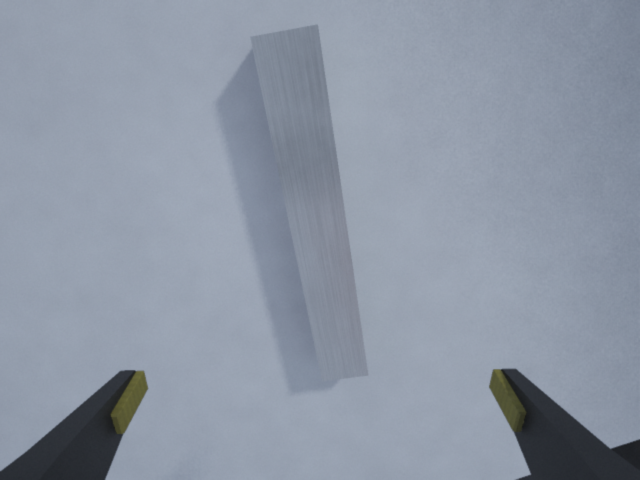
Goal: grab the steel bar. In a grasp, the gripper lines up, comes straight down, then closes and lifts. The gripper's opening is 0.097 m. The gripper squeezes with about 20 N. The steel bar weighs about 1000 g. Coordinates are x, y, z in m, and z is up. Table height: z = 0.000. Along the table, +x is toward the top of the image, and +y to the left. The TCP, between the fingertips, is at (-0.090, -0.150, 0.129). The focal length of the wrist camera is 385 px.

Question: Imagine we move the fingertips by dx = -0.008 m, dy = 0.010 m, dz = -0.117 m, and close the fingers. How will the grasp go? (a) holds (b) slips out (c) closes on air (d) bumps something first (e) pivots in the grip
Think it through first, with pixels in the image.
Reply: Open fingertips: (214, 238) and (385, 238)
Their height above the table: 0.012 m
Way in: clear.
The fingers overlap it by 0.010 m from their tips.
Width at the pads: 0.030 m
Once gripped, the pads press on it about 5° from head-on.
Weight: about 1000 g
Center of mass: (320, 230), 0.005 m horizontally from the middle of where it's gripped
The pads can hold that.
Answer: a

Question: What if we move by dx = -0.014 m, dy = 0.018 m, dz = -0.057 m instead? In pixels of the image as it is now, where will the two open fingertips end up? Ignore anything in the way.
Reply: (164, 307) and (388, 306)

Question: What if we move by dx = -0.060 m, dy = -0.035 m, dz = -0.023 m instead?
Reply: (285, 451) and (527, 449)

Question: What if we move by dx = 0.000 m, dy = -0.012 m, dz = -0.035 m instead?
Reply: (219, 308) and (484, 307)

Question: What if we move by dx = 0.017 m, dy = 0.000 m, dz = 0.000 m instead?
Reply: (135, 329) and (501, 328)

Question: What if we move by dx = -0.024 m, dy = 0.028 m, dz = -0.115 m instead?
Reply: (187, 264) and (354, 264)

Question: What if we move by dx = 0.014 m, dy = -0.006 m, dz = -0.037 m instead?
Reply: (197, 273) and (470, 272)
